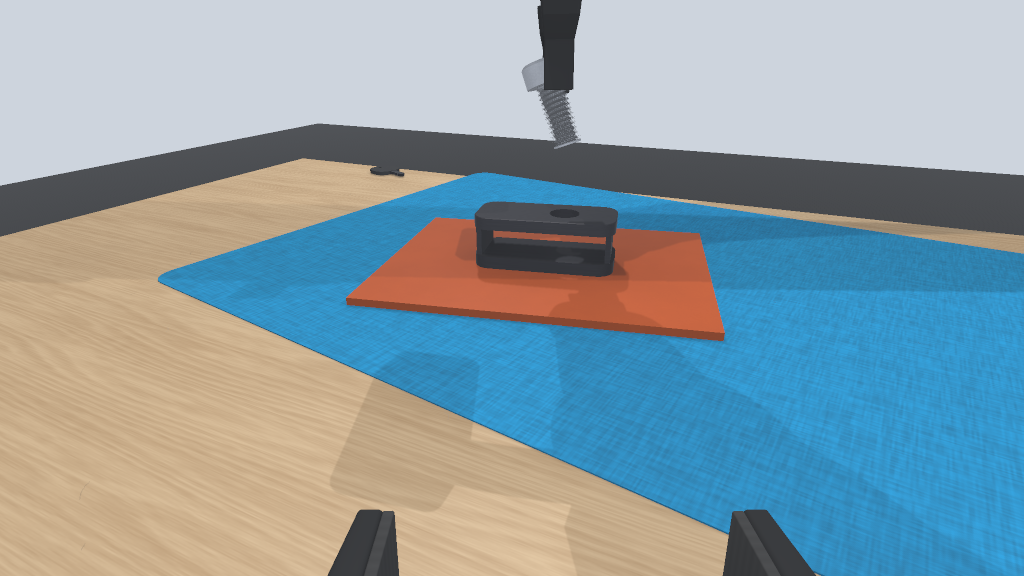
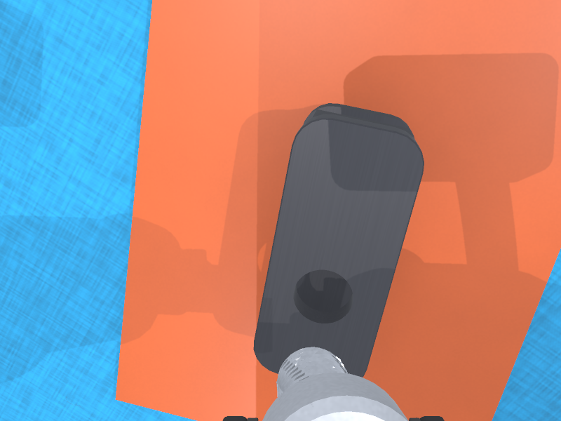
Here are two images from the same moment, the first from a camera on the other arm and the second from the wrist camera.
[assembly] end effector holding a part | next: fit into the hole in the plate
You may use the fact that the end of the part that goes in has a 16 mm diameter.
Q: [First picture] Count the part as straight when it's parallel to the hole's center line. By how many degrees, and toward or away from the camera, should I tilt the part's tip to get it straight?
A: 10 degrees, away from the camera.
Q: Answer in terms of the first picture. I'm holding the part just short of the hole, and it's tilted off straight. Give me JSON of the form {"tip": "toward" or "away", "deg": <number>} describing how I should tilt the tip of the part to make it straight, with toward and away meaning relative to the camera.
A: {"tip": "away", "deg": 10}
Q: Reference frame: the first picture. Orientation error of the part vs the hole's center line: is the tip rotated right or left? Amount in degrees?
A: Right, 19 degrees
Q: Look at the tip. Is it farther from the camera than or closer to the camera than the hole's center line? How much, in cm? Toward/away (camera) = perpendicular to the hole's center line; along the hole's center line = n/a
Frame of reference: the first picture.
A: Farther, 0.02 cm
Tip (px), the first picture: [567, 144]
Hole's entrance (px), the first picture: [564, 213]
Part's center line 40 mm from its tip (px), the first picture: [545, 71]
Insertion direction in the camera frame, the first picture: [0.01, 0.91, 0.42]
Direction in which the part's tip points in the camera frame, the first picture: [0.31, 0.93, 0.21]
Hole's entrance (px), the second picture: [323, 297]
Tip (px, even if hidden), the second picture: [311, 381]
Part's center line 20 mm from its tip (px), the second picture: [323, 416]
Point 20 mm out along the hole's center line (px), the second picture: [317, 334]
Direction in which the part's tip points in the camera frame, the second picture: [-0.05, -0.01, 1.00]
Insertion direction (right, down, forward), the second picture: [0.14, -0.32, 0.94]
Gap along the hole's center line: 3.87 cm
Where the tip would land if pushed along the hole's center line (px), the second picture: [323, 298]
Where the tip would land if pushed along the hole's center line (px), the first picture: [565, 213]
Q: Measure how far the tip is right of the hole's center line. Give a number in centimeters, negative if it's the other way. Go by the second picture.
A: 0.02
